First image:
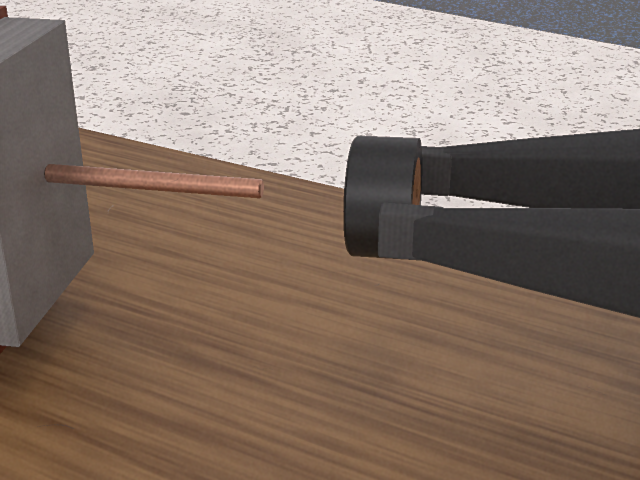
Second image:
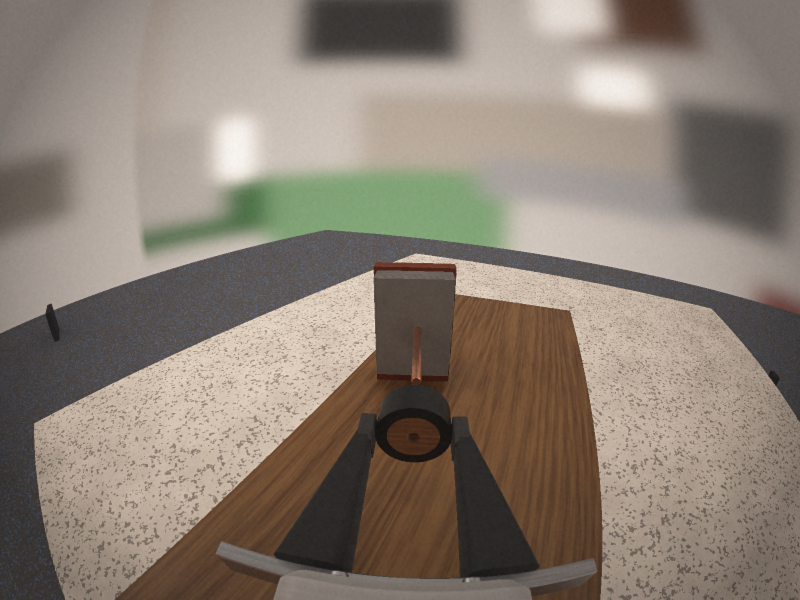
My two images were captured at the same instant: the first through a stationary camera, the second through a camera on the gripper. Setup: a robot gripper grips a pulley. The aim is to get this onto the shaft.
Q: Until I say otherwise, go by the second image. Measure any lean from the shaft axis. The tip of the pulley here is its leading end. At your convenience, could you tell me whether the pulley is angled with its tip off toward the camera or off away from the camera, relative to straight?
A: Away
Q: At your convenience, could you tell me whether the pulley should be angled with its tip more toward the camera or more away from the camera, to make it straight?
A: Toward
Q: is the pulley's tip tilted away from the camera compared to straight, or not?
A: yes
